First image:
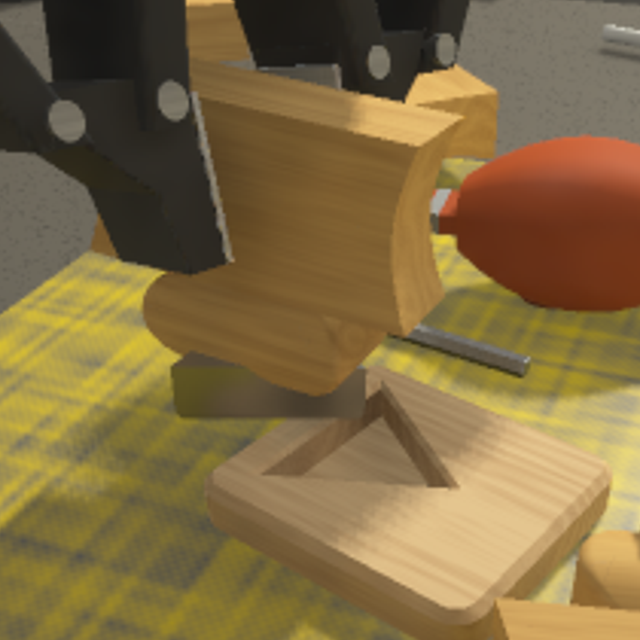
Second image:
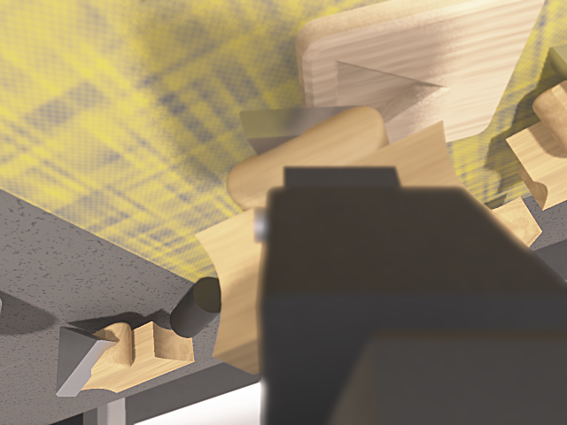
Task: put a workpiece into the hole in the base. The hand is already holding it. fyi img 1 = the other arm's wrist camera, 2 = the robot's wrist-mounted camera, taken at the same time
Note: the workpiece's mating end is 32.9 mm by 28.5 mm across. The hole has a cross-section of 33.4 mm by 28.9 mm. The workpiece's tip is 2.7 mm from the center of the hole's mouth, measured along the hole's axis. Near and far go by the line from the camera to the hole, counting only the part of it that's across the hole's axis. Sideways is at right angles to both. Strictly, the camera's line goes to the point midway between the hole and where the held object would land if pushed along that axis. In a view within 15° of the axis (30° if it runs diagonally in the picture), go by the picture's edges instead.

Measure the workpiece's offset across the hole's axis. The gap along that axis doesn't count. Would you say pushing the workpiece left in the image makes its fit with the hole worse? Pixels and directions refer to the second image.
Yes

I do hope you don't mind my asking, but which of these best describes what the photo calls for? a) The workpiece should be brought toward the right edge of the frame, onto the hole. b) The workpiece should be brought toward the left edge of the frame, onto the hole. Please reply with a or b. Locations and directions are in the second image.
a

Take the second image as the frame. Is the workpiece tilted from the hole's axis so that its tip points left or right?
left

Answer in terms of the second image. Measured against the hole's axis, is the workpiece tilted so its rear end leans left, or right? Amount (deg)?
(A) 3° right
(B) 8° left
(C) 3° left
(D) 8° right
A

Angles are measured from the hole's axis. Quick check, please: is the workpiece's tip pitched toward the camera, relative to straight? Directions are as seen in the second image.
No

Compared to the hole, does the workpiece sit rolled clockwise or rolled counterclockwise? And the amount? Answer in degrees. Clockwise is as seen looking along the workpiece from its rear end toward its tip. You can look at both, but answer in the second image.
counterclockwise, 14°

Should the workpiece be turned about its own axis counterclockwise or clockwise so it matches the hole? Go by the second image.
clockwise

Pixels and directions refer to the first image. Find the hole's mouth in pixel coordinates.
(363, 444)

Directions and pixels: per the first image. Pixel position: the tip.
(271, 392)

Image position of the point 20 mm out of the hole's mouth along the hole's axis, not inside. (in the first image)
(357, 344)

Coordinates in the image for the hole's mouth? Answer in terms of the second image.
(374, 107)

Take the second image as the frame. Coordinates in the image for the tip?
(298, 136)

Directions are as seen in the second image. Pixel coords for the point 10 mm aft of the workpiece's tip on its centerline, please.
(308, 162)

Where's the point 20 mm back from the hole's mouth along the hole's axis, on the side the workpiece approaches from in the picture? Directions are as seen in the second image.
(401, 165)

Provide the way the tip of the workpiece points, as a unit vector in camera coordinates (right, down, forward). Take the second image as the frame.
[-0.24, -0.77, 0.59]

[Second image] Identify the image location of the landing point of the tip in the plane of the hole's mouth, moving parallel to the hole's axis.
(295, 128)

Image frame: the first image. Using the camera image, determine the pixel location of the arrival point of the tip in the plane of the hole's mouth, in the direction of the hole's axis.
(272, 404)
